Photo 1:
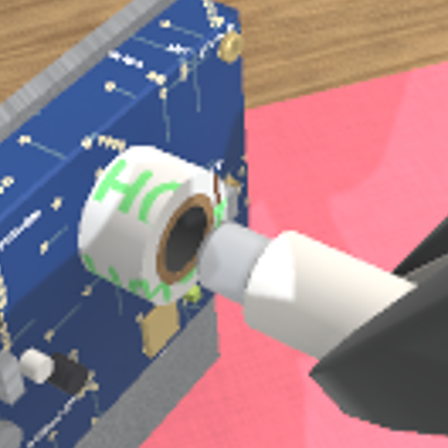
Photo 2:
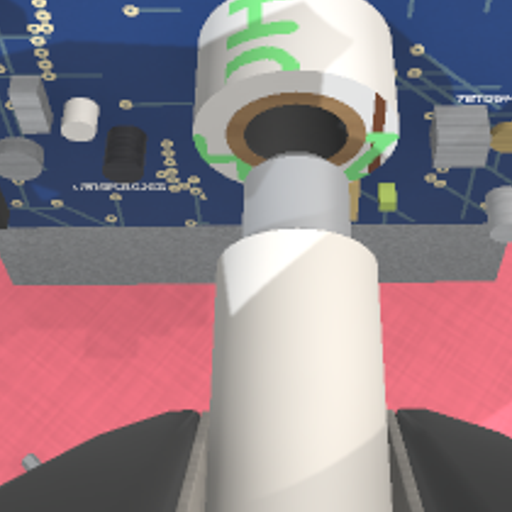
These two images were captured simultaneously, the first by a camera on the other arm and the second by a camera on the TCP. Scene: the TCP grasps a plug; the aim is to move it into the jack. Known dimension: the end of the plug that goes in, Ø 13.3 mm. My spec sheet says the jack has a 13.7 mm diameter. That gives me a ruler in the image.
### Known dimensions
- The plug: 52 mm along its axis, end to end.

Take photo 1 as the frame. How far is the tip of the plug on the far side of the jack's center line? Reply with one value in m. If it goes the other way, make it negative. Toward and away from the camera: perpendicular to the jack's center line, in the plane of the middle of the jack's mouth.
0.0001
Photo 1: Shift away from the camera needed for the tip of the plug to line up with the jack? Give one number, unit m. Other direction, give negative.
-0.0001
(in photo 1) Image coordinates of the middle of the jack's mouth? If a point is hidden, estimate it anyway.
(185, 239)
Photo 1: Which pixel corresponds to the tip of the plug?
(210, 251)
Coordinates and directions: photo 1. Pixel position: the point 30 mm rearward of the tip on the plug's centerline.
(348, 314)
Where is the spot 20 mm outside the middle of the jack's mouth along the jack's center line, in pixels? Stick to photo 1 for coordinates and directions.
(274, 279)
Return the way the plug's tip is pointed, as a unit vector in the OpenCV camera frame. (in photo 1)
[-0.84, -0.37, 0.40]
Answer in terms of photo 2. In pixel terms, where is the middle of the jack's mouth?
(296, 135)
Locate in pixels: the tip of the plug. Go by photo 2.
(296, 172)
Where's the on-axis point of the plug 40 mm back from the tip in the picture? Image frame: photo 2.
(298, 492)
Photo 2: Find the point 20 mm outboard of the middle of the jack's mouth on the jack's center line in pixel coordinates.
(297, 271)
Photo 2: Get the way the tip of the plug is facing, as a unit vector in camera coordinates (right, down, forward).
[0.00, -0.79, 0.62]
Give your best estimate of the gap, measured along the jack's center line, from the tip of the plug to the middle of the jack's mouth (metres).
0.0058 m
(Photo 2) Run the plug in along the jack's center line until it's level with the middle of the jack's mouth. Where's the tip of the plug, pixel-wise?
(295, 136)
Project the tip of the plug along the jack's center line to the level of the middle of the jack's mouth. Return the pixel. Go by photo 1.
(185, 239)
